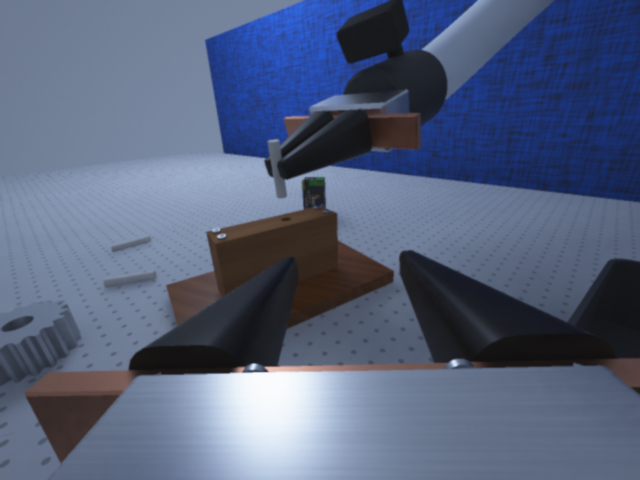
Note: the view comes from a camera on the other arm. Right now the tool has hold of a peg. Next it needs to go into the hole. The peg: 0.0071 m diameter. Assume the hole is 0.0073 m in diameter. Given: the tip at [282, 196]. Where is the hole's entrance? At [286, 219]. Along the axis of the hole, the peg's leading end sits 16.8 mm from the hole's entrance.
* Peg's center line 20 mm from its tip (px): [277, 167]
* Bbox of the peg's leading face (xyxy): [276, 194, 287, 198]
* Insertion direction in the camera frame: [0.04, 0.91, 0.40]
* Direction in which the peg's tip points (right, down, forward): [0.08, 0.86, 0.50]
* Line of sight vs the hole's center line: 70.7°
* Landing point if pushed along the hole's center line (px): [284, 220]
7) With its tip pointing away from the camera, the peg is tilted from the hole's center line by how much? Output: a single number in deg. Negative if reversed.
6.2
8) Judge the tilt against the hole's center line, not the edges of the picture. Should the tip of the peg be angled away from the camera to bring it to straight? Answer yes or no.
no
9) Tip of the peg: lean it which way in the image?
Left
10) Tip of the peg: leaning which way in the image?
Right
